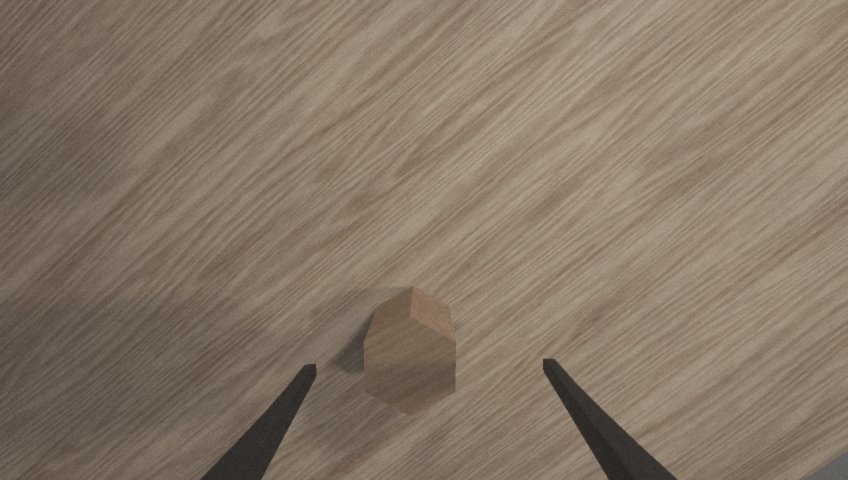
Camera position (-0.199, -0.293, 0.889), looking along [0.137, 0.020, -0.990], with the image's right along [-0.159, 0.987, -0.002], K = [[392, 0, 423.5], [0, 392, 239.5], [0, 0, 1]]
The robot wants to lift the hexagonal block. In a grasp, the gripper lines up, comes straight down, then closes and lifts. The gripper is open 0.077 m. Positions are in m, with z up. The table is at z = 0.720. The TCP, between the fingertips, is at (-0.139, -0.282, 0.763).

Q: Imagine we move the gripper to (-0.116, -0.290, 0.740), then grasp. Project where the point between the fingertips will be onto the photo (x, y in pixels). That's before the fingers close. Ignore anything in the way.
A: (400, 388)

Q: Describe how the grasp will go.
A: A finger catches its edge, and pushes it aside.

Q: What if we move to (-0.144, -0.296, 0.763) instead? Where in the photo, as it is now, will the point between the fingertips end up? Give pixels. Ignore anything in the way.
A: (390, 344)

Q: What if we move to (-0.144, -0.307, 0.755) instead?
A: (361, 330)

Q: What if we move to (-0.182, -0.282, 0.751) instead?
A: (448, 236)
